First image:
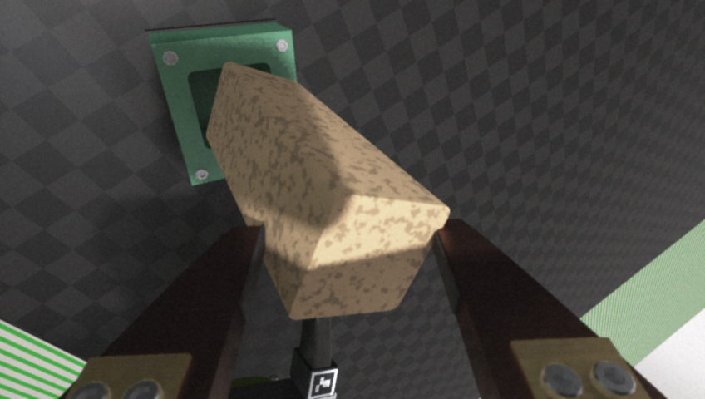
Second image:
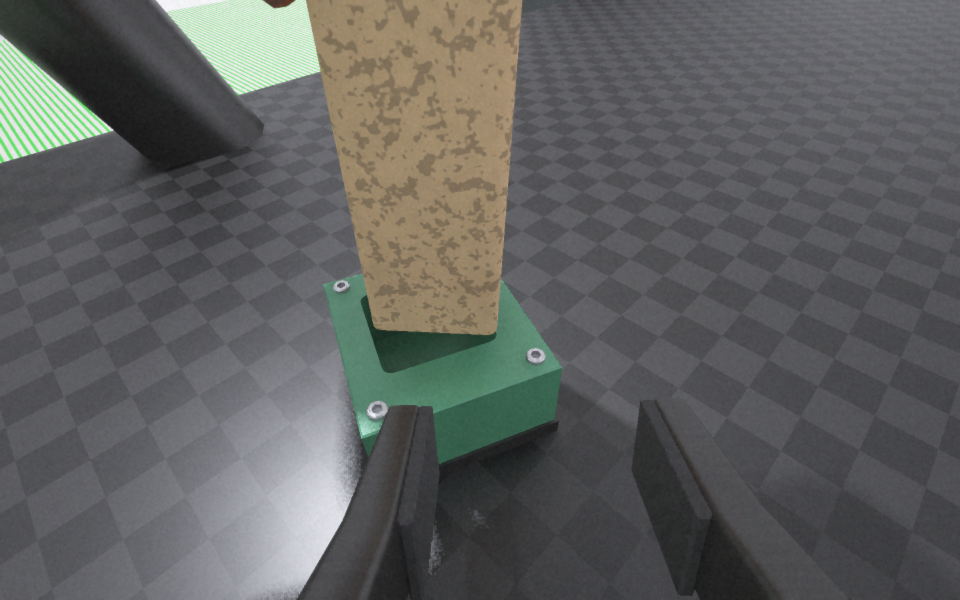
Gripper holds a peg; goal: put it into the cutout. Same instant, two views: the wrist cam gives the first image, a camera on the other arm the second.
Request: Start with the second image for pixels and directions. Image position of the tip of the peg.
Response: (440, 288)
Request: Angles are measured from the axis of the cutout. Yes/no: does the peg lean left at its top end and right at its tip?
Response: no
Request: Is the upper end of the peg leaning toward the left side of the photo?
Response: No
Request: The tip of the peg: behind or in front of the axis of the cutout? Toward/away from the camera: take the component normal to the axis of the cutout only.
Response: Behind
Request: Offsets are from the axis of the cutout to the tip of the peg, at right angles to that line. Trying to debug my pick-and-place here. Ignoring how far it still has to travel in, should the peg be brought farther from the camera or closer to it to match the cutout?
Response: Closer
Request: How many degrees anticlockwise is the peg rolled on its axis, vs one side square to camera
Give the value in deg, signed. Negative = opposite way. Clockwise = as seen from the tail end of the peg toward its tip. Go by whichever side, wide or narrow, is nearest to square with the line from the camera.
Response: -8
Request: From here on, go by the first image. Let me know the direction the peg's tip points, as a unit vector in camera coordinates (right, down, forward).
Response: [-0.46, -0.52, 0.72]
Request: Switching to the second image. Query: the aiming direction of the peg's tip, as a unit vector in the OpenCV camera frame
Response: [-0.02, 0.70, 0.71]
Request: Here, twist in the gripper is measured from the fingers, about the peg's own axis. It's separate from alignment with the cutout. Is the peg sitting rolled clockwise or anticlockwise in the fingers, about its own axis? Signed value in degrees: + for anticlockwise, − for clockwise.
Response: -26
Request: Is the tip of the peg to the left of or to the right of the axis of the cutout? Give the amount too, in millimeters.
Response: 5.4 mm right
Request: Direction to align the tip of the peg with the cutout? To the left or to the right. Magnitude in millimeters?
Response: 5.4 mm left
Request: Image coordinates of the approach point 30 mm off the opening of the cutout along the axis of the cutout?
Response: (414, 236)
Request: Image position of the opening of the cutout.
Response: (425, 316)
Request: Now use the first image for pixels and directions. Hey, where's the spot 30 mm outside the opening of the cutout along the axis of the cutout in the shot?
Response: (253, 130)
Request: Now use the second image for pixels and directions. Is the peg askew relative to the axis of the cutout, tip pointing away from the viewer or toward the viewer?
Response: Away
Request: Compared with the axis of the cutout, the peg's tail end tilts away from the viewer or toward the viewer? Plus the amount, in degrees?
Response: 3° toward
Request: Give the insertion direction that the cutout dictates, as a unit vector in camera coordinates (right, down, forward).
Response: [0.02, 0.73, 0.69]
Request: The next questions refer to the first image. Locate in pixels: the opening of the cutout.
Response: (237, 106)
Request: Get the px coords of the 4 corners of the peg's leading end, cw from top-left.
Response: (224, 59), (302, 83), (279, 153), (204, 140)
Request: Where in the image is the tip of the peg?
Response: (254, 111)
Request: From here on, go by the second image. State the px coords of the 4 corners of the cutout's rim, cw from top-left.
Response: (358, 297), (458, 269), (499, 338), (384, 375)
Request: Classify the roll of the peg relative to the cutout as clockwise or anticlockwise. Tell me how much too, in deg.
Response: 25° clockwise
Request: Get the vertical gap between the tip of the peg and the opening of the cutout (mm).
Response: 9.6
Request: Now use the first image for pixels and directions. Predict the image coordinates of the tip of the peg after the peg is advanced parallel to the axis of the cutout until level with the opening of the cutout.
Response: (249, 104)
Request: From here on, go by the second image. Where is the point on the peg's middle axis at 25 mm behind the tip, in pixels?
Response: (436, 219)
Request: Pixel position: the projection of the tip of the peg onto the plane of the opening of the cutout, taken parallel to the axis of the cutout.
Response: (442, 311)
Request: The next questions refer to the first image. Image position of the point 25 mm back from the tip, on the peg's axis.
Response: (272, 134)
